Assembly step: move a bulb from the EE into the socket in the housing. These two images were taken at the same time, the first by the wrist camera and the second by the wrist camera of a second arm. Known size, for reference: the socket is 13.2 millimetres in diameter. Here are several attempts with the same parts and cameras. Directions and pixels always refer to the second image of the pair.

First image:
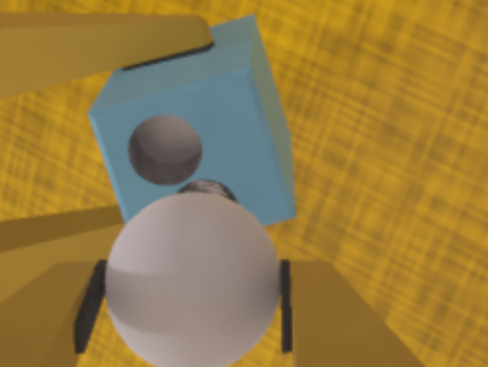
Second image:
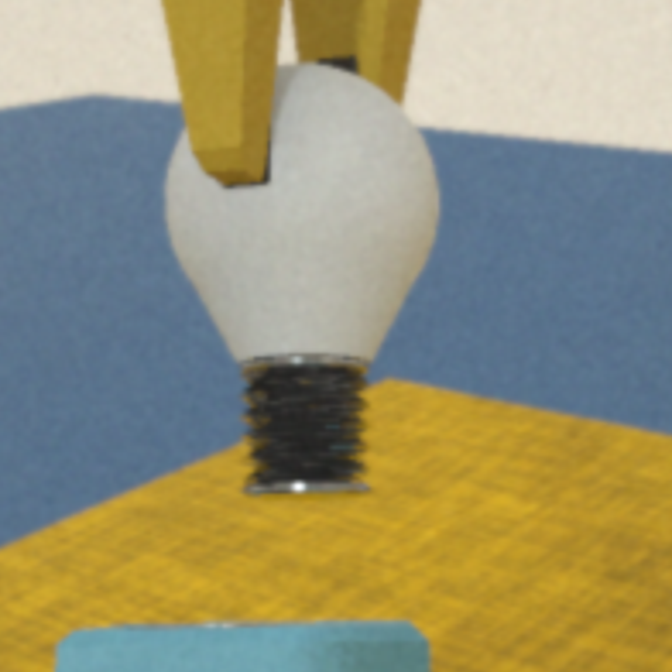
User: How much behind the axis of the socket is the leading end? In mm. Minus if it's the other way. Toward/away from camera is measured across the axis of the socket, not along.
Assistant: 5

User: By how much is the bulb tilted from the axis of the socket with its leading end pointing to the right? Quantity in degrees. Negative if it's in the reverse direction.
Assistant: 0.3

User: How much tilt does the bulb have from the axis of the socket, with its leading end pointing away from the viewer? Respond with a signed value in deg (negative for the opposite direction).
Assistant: -0.1
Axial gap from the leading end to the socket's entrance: 11 mm

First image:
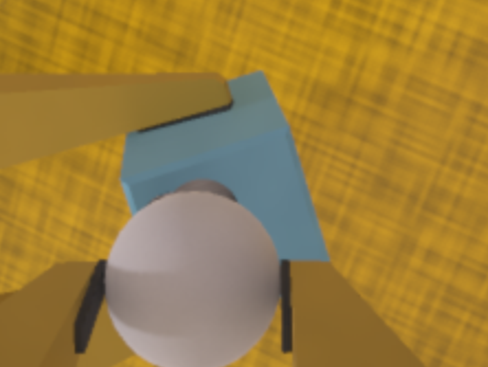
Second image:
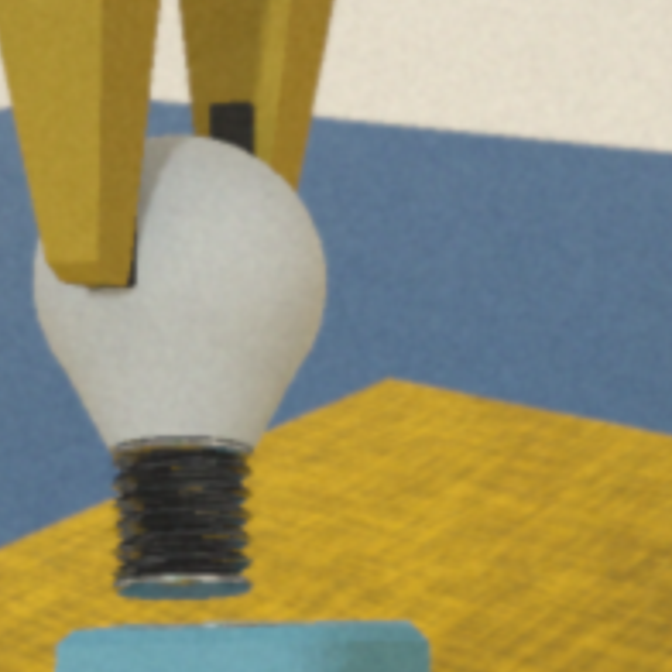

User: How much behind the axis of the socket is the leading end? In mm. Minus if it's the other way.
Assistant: -5

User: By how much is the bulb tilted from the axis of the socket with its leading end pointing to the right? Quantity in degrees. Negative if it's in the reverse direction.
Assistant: 0.1

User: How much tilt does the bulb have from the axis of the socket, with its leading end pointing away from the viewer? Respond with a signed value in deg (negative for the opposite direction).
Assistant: -6.5
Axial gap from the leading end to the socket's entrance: 3 mm

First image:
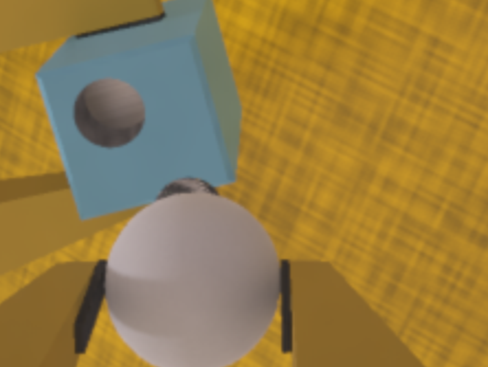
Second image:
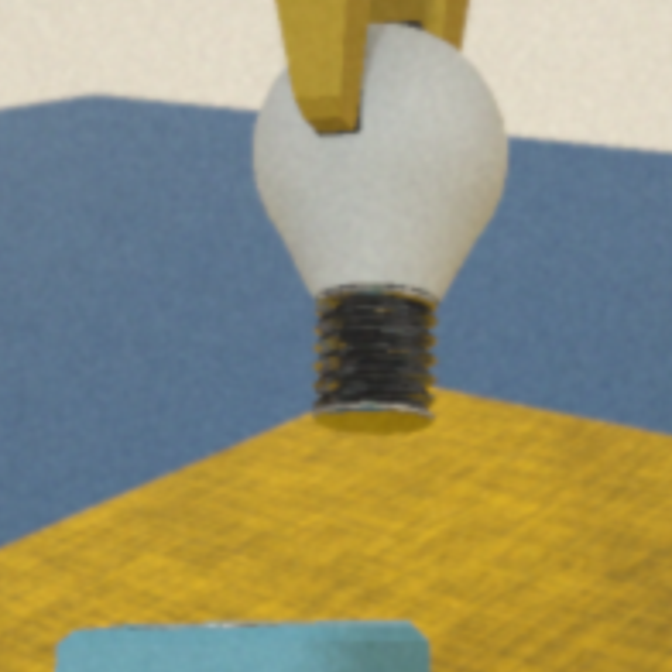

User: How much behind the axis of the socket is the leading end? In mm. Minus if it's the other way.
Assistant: 12

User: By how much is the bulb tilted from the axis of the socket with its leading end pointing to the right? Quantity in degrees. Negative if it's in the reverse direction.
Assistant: -2.4

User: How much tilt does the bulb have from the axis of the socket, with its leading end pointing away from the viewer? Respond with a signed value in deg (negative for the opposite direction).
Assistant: -5.5
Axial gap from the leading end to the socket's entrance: 19 mm

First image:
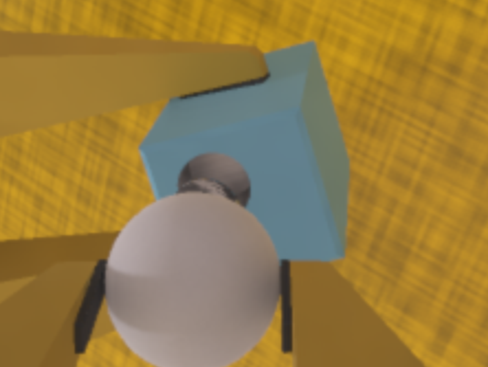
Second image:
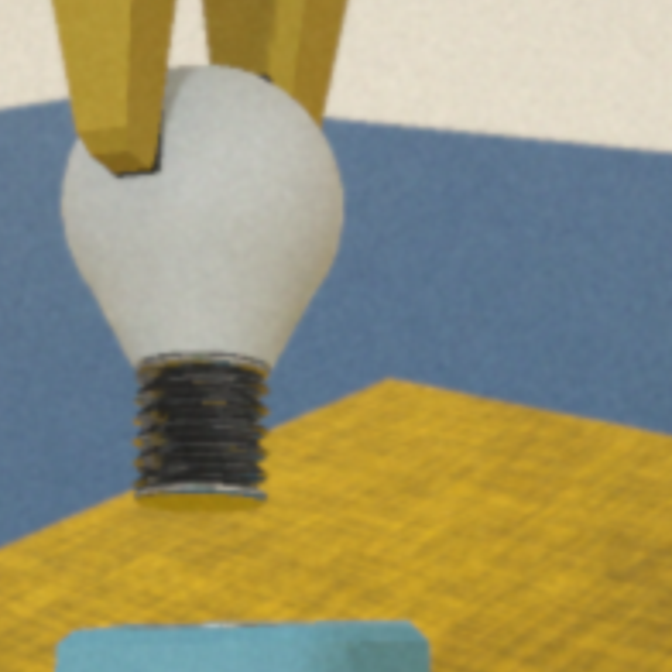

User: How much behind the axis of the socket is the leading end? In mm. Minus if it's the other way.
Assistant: 0

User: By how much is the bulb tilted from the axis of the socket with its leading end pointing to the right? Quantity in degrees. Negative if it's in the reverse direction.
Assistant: -0.8

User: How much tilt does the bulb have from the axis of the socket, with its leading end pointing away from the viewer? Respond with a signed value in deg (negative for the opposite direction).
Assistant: -5.6
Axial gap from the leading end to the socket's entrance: 11 mm
